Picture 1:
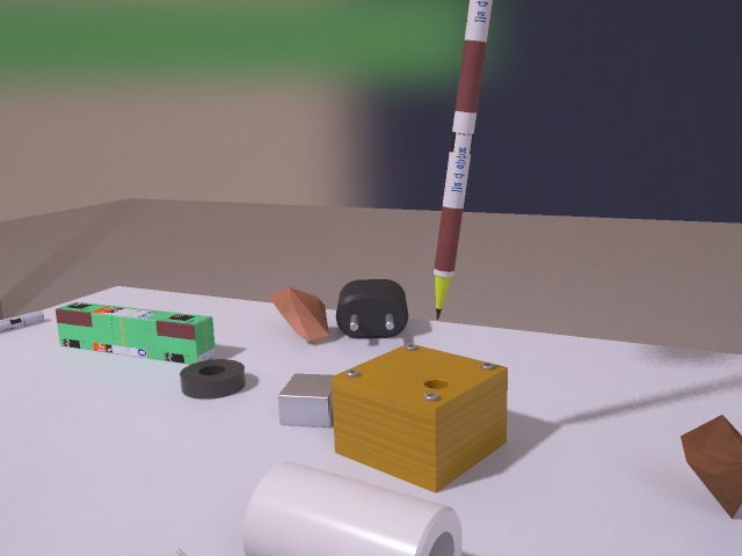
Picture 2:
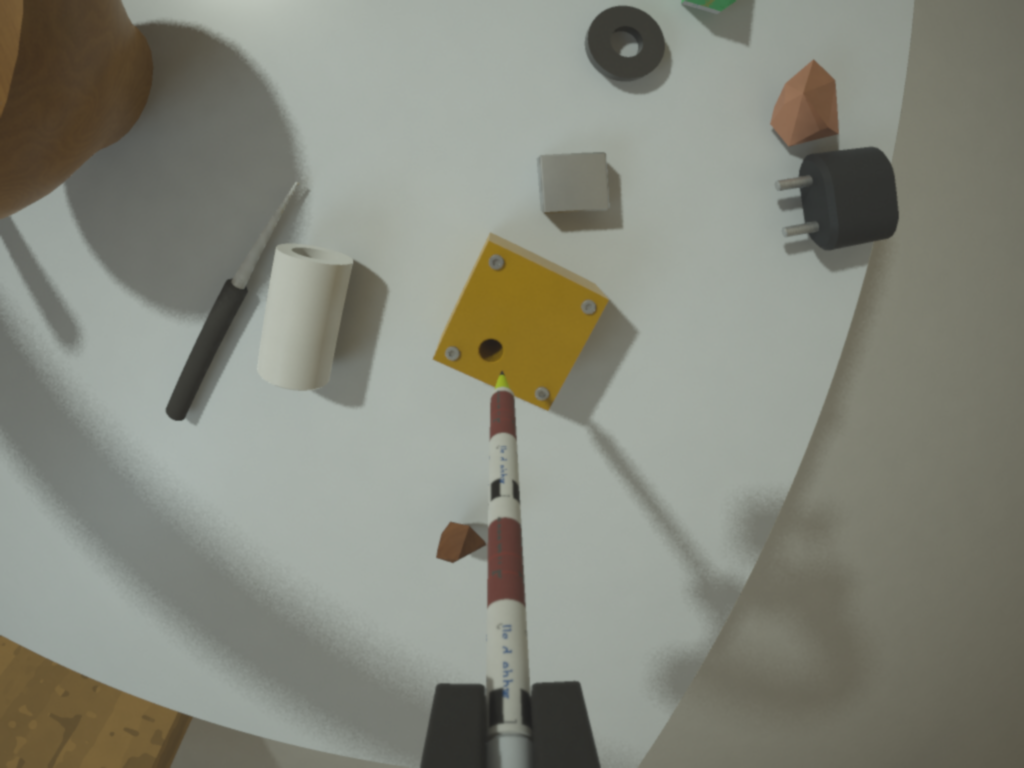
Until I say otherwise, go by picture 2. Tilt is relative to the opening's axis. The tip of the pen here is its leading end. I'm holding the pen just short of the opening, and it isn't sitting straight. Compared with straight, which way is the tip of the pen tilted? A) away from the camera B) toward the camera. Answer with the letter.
B
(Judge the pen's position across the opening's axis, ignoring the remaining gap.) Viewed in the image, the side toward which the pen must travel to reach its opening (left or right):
Left
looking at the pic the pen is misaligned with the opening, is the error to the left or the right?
to the right
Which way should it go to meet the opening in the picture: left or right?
Left
